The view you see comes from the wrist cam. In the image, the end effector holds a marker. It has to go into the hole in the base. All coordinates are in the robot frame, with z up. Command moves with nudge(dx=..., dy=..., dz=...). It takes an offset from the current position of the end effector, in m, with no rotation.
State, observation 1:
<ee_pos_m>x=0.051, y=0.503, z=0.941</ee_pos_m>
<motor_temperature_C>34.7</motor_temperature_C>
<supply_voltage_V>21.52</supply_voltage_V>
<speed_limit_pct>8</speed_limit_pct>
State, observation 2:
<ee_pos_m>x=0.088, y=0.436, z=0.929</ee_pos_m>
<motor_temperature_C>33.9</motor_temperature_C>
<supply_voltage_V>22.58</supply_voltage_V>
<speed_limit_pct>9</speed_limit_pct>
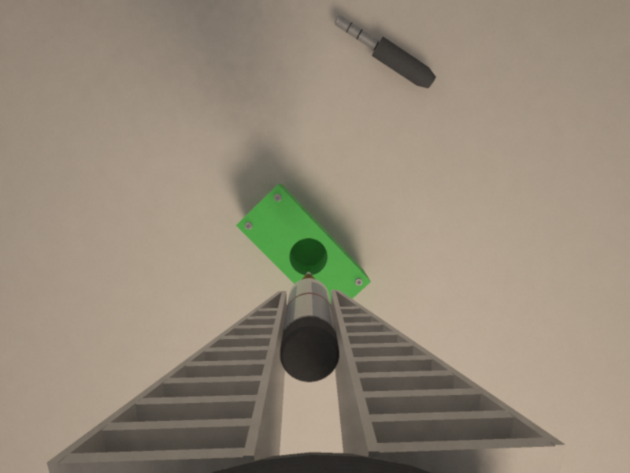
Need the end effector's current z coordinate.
0.929 m

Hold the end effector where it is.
nudge(dx=0.000, dy=0.000, dz=0.000)

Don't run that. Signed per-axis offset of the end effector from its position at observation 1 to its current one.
x=0.037, y=-0.067, z=-0.012
